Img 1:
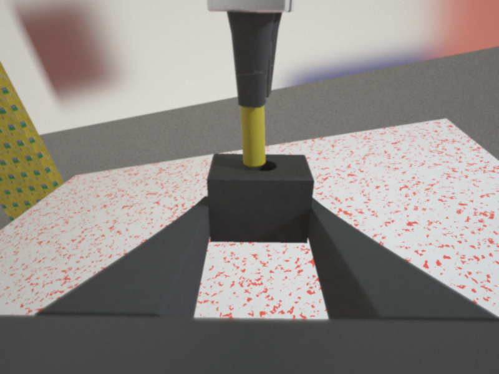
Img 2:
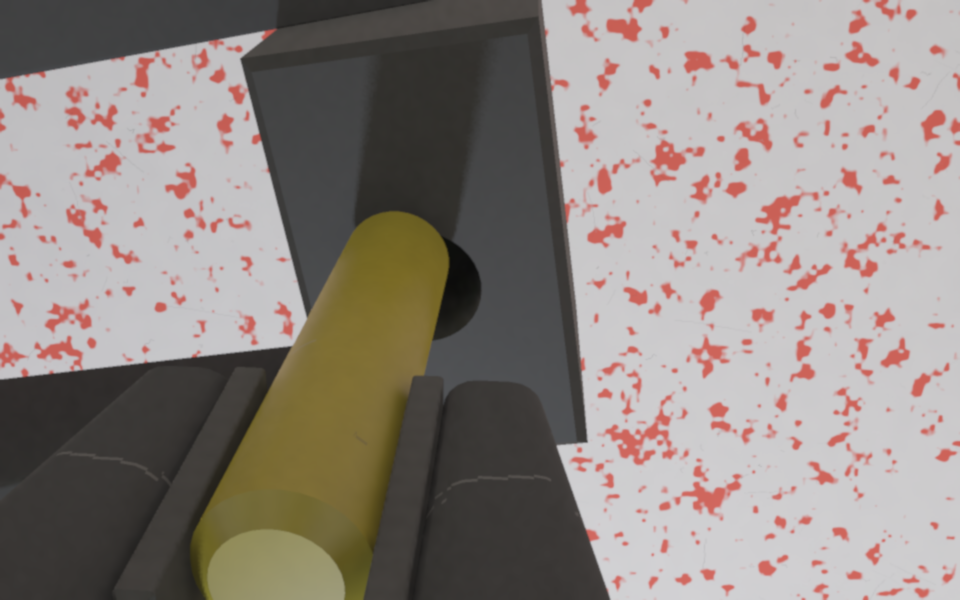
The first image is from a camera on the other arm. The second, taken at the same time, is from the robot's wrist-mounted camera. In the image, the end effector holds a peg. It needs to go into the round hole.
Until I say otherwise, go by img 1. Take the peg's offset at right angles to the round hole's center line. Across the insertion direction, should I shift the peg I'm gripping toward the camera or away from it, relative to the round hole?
I should shift it away from the camera.
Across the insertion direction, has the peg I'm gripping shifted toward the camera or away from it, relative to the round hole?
It has shifted toward the camera.
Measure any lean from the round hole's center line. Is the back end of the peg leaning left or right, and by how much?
Left, 3°
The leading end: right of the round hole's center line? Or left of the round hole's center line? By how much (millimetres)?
4 mm left
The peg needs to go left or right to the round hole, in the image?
Right
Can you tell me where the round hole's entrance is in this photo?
(263, 165)
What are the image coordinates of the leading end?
(254, 164)
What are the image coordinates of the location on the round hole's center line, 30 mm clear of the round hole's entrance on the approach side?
(265, 94)
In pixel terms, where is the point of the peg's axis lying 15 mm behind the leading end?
(253, 130)
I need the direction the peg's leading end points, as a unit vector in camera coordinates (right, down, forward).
[0.04, 0.88, 0.46]
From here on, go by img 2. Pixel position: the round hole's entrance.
(420, 288)
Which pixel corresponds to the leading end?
(398, 255)
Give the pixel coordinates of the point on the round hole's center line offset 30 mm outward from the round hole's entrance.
(371, 489)
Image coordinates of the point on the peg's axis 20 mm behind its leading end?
(361, 355)
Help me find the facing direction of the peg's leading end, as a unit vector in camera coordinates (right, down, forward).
[0.06, -0.40, 0.91]
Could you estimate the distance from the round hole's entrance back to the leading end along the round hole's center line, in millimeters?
1
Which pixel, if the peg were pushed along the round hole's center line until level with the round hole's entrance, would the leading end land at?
(400, 251)
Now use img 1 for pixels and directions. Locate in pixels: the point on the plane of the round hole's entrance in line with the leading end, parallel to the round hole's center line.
(254, 166)
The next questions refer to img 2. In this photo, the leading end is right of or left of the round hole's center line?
left
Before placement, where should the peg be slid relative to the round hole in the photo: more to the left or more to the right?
It should be slid more to the right.
